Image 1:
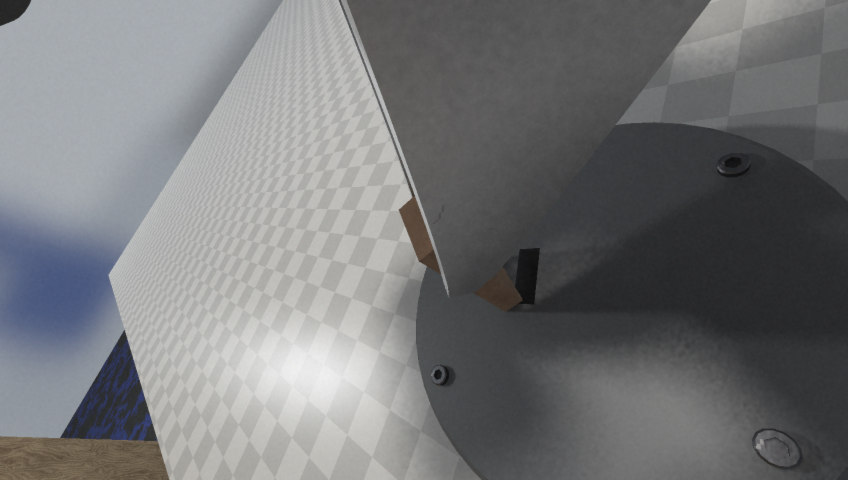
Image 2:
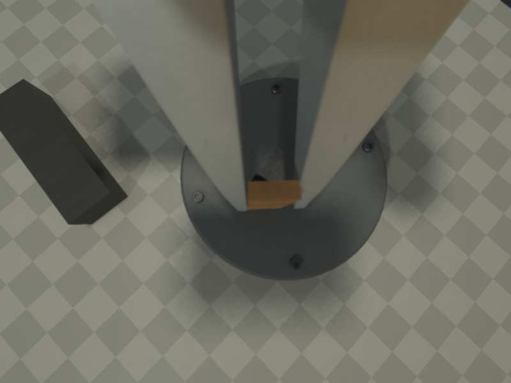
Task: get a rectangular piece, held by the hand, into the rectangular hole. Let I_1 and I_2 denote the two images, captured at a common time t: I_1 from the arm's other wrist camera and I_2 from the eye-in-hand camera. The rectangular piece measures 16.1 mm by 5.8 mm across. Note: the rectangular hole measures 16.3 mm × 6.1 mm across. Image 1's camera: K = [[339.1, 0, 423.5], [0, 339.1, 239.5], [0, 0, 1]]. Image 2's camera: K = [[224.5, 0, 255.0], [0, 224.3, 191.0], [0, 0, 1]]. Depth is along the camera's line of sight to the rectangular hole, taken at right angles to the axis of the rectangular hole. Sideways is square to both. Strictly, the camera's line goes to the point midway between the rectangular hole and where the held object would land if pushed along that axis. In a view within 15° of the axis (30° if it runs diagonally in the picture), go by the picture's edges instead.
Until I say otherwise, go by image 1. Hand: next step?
Tilt the rectangular piece's back end 2 deg farther from the camera, pivoting on its leading end. Roll it 36 deg clockwise, as seen from its back end. Move the rectangular piece 6.2 mm up in the image and 4.5 mm closer to the camera. Then push it straight in.
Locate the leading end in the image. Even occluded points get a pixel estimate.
[500, 283]
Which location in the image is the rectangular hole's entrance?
[526, 275]
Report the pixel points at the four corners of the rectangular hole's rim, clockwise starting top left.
[519, 249], [539, 247], [534, 304], [512, 303]
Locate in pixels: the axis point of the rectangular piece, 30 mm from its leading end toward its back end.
[441, 241]
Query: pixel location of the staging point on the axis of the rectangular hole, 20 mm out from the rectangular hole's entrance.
[491, 245]
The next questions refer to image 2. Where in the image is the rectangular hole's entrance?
[267, 187]
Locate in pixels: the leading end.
[262, 202]
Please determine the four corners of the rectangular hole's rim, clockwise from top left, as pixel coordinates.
[256, 172], [284, 191], [277, 202], [249, 183]
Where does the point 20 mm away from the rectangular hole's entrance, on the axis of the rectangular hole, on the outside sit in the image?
[270, 179]
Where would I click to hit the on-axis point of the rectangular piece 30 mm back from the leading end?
[271, 194]
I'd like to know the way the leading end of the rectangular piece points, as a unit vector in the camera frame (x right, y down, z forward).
[-0.06, 0.14, 0.99]
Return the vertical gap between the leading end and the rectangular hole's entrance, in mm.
0.5 mm
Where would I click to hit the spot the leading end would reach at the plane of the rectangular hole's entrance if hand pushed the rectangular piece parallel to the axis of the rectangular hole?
[262, 202]
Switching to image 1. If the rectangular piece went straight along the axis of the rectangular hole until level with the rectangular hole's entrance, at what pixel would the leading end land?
[501, 283]
